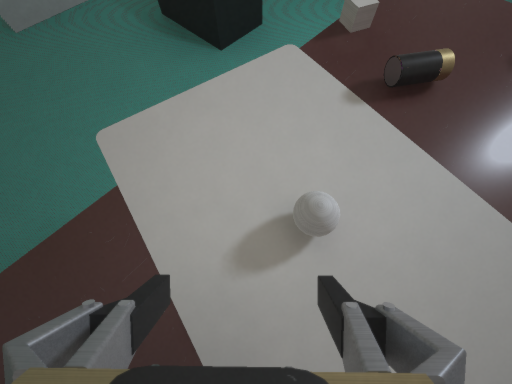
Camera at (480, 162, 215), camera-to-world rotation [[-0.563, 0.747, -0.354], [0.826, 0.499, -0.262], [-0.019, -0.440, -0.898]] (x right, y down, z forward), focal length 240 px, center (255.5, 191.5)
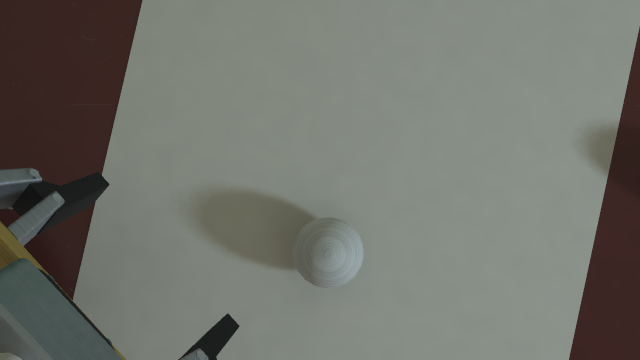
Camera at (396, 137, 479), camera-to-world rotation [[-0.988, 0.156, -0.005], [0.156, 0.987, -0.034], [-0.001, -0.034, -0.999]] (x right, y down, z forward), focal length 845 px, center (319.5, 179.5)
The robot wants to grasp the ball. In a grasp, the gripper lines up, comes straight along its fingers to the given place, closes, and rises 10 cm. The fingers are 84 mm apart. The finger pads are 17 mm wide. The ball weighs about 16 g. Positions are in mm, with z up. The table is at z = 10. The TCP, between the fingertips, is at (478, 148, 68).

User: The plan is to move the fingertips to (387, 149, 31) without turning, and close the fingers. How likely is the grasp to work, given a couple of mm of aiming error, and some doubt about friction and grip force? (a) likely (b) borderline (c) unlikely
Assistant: a

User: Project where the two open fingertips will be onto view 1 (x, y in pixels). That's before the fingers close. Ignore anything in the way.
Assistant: (260, 197) and (360, 197)
